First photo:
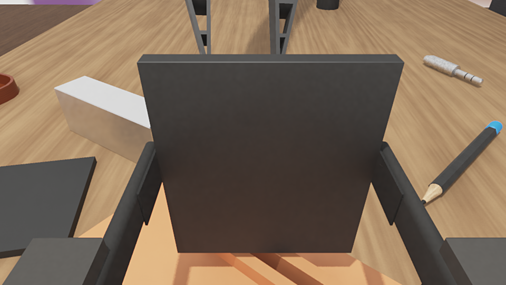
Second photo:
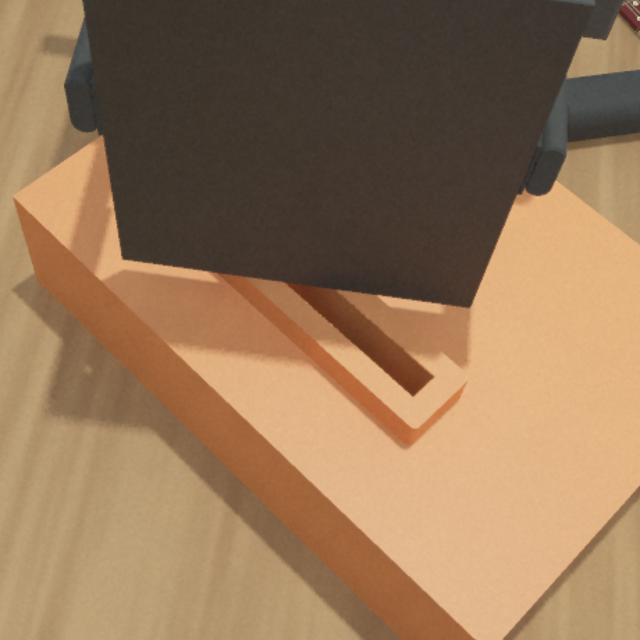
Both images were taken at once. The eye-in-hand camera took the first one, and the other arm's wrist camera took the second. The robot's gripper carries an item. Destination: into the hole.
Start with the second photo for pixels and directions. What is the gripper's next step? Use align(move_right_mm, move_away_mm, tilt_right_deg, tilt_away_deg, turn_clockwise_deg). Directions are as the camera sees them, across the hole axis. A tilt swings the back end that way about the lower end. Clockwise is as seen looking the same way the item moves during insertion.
align(-0.4, 1.4, 0, 0, 38)
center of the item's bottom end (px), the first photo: (264, 247)
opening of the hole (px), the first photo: (265, 254)
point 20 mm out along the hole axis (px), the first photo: (266, 219)
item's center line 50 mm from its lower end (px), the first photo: (267, 139)
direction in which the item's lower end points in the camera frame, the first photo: [0.00, 0.81, 0.58]
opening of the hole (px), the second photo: (296, 273)
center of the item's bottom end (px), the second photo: (298, 272)
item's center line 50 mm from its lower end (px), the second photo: (319, 89)
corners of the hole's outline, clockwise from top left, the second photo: (168, 178), (190, 162), (434, 376), (413, 396)
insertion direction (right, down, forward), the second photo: [-0.07, 0.47, 0.88]
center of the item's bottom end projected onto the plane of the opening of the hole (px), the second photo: (297, 280)
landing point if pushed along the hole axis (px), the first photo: (264, 251)
